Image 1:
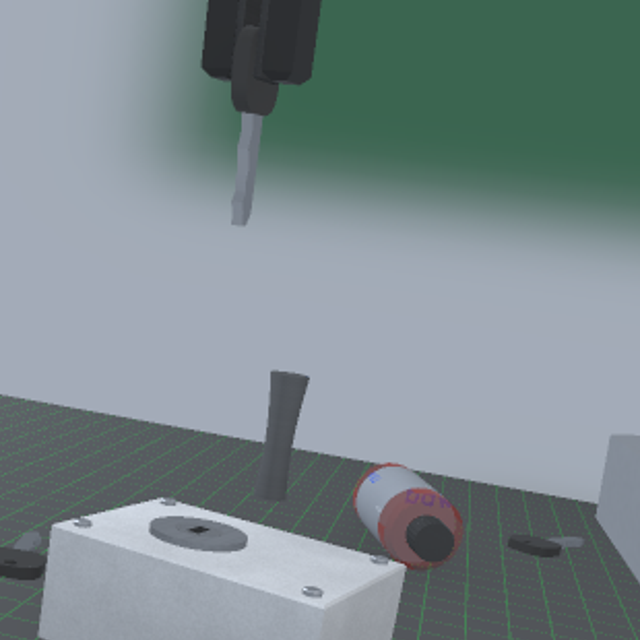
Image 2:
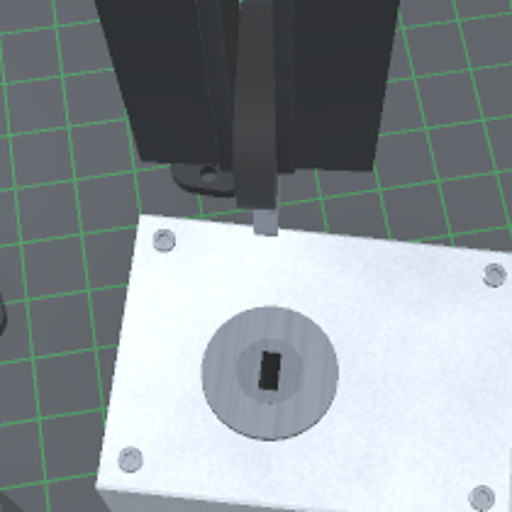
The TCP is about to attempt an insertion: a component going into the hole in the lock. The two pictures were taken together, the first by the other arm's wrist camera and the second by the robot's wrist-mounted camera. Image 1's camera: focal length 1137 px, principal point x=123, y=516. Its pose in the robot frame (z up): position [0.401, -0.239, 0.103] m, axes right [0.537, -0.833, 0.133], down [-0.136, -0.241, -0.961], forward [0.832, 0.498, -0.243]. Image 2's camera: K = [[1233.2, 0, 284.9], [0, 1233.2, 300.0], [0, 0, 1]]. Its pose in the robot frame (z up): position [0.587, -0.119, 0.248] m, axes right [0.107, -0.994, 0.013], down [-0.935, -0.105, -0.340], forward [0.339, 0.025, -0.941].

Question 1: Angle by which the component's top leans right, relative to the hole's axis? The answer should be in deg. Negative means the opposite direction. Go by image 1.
-2
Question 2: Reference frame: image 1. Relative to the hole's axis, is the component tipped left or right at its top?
Left
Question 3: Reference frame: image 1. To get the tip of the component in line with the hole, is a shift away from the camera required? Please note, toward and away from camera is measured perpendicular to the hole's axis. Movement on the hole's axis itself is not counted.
Yes
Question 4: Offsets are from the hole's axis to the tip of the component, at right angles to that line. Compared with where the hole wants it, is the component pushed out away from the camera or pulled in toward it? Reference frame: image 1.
Pulled in
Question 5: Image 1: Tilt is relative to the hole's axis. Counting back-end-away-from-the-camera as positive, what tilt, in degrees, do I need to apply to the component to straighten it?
2 degrees
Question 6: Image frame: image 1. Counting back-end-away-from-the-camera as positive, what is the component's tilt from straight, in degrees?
-2 degrees
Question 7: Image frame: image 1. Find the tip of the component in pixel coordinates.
x=238, y=225
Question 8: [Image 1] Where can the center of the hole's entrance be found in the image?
x=198, y=530
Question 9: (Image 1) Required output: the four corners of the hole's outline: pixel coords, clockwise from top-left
x=185, y=530, x=199, y=526, x=211, y=529, x=198, y=533
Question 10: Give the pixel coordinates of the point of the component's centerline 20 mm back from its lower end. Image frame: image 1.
x=249, y=136
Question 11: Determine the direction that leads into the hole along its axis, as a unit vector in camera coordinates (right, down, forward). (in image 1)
[-0.13, 0.96, 0.24]
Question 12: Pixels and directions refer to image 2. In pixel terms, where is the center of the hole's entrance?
x=269, y=371
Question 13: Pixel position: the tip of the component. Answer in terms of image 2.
x=266, y=228
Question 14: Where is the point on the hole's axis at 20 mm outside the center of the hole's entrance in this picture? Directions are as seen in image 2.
x=270, y=336
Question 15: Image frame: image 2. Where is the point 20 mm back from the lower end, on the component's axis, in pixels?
x=263, y=163
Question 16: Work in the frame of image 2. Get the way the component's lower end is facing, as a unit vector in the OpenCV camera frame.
[0.00, 0.29, 0.96]
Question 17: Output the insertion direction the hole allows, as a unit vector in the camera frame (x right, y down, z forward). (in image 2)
[-0.01, 0.34, 0.94]
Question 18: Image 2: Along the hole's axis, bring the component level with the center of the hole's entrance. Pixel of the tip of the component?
x=267, y=392
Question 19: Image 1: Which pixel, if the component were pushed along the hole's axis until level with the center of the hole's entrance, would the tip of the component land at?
x=191, y=532
